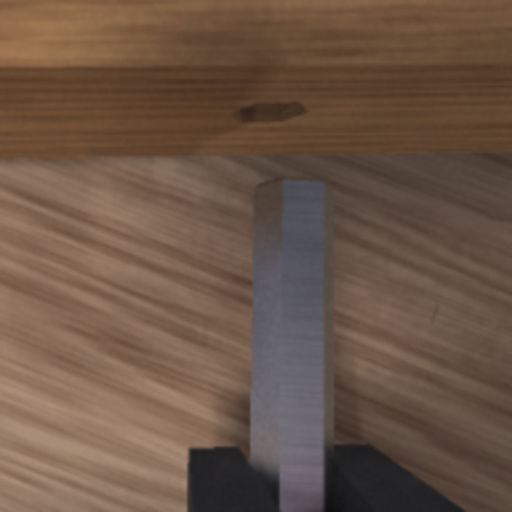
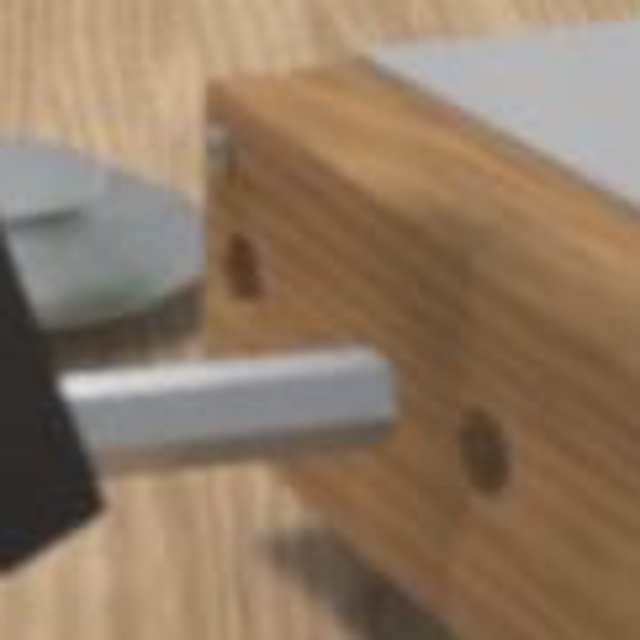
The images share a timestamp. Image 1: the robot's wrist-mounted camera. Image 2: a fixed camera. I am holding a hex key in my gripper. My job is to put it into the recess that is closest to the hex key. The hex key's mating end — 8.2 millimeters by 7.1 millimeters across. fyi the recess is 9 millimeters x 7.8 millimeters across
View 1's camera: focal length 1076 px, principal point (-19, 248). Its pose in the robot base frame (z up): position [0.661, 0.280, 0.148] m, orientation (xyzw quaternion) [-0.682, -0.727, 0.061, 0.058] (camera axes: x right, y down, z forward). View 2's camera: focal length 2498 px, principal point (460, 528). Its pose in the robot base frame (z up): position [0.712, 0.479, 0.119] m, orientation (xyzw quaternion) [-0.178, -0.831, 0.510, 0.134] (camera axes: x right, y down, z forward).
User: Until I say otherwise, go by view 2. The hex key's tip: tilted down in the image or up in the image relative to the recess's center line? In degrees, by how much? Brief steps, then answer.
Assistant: Tip at (382, 397)
20 mm back along its center line: (146, 422)
If it were straight, that would be at (154, 440)
The difference has a component of 19.0 px up in the image
At about 12.99 px/mm, that's 19.0 / 12.99 = 1.5 mm
Its tail end leans asin(1.5 / 20) = 4° that way, so its tip points down in the image
=> 4° down
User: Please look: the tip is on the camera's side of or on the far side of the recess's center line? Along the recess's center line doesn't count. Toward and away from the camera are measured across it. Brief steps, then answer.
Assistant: View 2: tip at (382, 397), recess at (484, 453)
View 1: tip at (293, 185), recess at (269, 112)
Let g be the gap along the axis, d the offset away from view 2's camera, and s the offset downward in view 2
s ≈ -6.1 mm
In view 2 it looks 7.1 mm out along the axis: 0.88 g + 0.48 d + 0.01 s = 7.1
In view 1 it looks 2.0 mm across the axis (right is positive): -0.98 d + 0.2 s = 2.0
Solving: g = 9.9 mm, d = -3.3 mm
=> Camera's side
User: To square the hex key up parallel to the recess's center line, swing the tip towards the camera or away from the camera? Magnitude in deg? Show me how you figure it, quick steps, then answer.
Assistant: If it were straight, the hex key would be seen about 63° from end-on
It's seen about 67° from end-on
Its tail end leans 67 - 63 = 4° away from the camera, so its tip points towards the camera
=> 4° away
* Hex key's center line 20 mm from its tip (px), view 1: (292, 378)
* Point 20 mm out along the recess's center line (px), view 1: (280, 290)
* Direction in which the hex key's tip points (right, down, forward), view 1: [0.07, -0.98, 0.21]
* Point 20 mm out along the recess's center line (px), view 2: (269, 497)
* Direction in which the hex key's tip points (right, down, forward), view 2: [0.90, -0.12, 0.42]
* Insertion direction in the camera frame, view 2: [0.86, -0.19, 0.47]
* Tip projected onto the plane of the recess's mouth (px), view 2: (488, 377)
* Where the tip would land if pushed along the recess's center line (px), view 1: (287, 93)
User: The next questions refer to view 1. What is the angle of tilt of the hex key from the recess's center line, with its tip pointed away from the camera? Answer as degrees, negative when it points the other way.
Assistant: 4
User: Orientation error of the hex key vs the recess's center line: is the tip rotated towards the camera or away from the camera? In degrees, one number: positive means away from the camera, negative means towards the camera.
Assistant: 4
